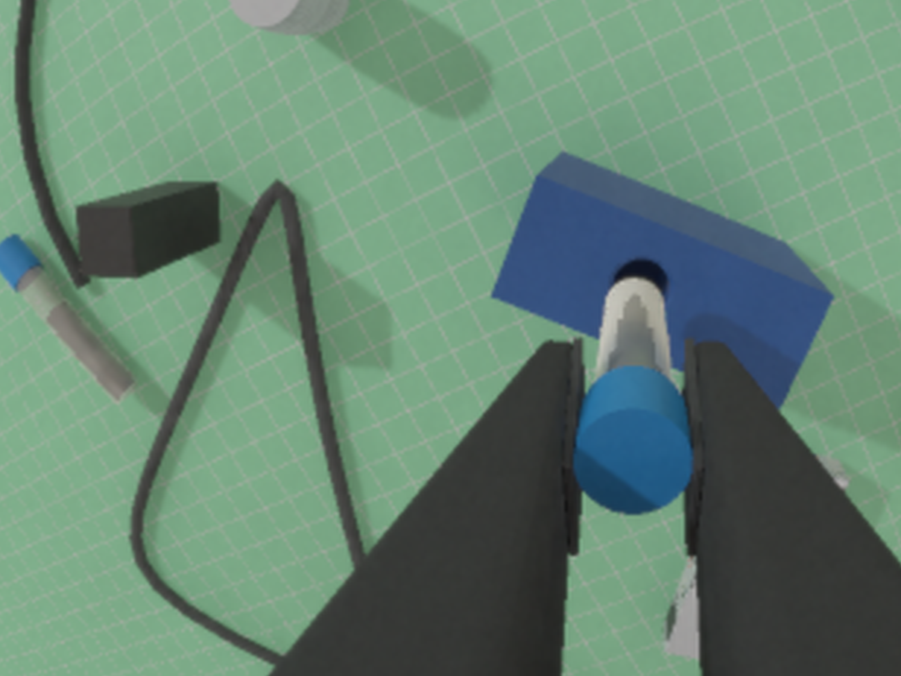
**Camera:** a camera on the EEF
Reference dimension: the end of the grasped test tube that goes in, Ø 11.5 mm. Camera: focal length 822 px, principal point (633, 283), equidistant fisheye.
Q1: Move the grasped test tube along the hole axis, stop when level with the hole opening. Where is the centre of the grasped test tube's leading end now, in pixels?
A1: (634, 290)

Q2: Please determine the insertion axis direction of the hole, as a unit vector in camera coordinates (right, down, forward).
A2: [0.00, -0.24, 0.97]

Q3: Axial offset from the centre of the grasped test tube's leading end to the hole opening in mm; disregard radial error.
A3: Can't tell exactly from nearly end-on: probably 0 to 18 mm. A look from the side would settle it.

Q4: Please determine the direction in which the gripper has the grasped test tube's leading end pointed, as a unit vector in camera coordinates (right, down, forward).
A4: [0.00, -0.24, 0.97]

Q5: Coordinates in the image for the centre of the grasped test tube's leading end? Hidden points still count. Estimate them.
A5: (634, 306)

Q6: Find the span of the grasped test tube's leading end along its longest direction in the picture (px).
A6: 53

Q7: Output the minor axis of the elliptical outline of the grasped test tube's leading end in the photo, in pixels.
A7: 51

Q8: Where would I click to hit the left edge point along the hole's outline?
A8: (612, 288)

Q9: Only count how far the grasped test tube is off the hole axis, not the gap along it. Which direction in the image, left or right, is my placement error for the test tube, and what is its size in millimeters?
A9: Left, 1.4 mm

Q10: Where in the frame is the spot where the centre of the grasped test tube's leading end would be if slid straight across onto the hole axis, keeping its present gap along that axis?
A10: (641, 303)

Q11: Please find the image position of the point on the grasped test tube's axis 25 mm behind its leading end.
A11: (634, 346)

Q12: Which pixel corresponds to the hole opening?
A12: (641, 288)

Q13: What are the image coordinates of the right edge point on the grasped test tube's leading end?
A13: (661, 306)

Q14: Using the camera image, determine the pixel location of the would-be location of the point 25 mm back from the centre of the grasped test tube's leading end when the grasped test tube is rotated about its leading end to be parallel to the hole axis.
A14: (634, 346)

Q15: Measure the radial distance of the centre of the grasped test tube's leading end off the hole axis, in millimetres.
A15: 1.5
